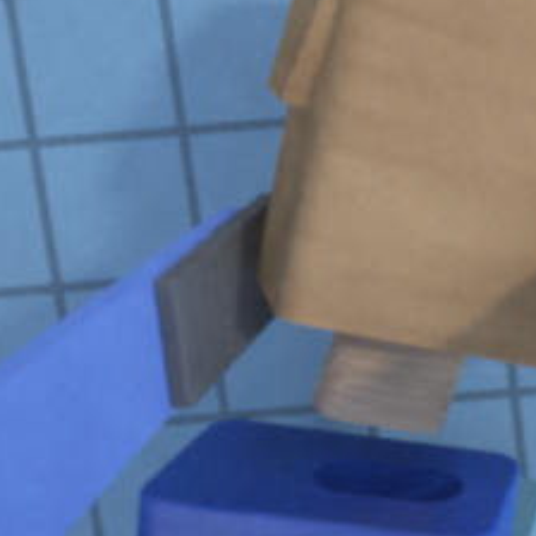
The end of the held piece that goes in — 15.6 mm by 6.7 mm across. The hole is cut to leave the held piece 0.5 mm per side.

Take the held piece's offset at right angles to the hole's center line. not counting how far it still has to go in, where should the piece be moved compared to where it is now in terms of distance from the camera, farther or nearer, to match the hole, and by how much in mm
nearer, 6.2 mm
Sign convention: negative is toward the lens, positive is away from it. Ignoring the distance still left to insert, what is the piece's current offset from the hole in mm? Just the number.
6.2
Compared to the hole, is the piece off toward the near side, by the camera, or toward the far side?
Toward the far side, 6.2 mm.
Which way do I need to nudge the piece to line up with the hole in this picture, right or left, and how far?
Right, 2.0 mm
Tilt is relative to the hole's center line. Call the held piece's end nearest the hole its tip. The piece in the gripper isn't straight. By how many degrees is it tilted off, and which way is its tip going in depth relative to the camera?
6°, tip toward the camera
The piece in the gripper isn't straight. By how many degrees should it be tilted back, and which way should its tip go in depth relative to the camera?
6°, tip away from the camera
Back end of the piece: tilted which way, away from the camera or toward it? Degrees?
Away from the camera, 6°
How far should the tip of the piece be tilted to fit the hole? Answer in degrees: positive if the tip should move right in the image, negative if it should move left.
+12°
